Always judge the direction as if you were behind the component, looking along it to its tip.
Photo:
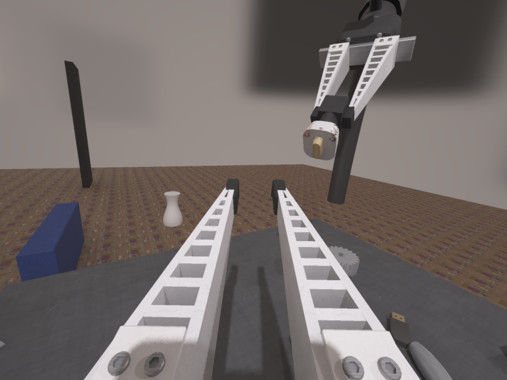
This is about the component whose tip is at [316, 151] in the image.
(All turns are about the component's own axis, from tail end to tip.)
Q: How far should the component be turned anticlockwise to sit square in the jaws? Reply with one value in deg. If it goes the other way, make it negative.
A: -5.9
